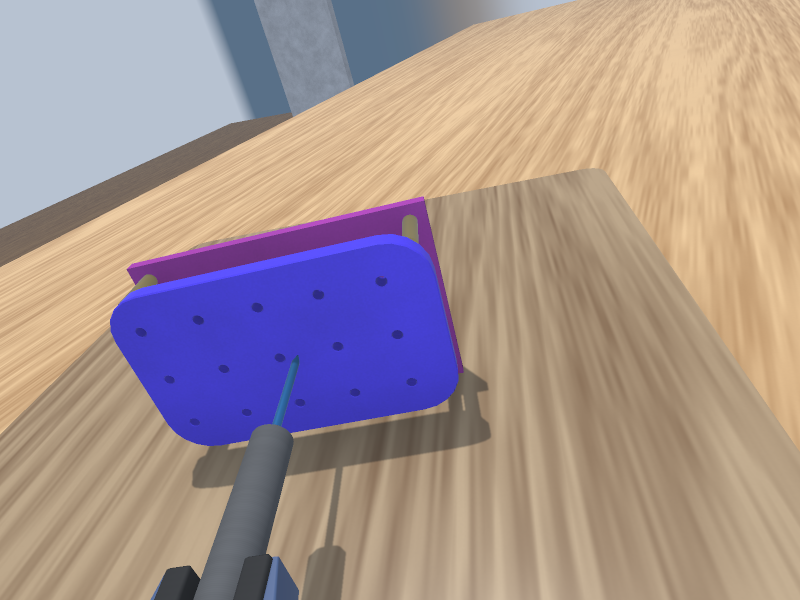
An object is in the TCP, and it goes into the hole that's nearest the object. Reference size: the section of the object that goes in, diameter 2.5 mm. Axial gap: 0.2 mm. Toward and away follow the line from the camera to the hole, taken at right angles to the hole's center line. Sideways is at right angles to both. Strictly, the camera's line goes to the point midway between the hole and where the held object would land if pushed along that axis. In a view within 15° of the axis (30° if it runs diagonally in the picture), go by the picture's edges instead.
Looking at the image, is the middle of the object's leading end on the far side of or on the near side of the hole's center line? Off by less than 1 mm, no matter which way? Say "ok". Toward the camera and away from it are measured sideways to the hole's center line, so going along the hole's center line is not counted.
near side

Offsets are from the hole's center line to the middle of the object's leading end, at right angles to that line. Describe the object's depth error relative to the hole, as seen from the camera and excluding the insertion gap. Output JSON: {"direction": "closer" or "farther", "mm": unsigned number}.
{"direction": "closer", "mm": 3.4}

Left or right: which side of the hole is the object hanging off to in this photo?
right

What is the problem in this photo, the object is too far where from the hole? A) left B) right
B

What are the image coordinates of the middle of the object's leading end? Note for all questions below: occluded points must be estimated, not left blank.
(297, 355)

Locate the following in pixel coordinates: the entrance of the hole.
(279, 358)

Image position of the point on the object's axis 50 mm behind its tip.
(259, 482)

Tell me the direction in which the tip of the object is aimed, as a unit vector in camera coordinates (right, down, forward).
[0.01, -0.51, 0.86]

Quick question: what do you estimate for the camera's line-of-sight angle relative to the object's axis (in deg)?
38 degrees

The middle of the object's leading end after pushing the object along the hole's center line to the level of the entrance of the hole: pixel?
(297, 354)
